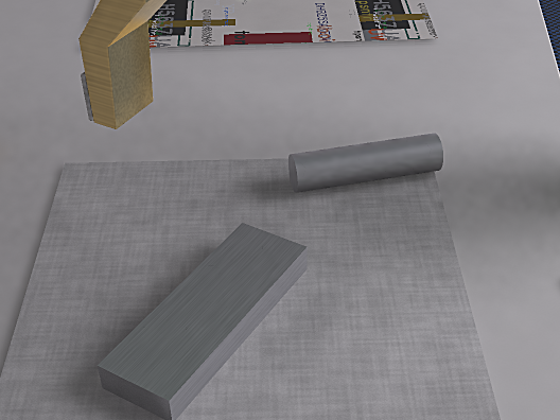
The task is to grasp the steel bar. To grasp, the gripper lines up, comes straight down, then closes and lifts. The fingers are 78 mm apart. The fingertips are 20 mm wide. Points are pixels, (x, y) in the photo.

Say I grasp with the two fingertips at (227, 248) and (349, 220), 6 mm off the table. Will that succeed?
No.
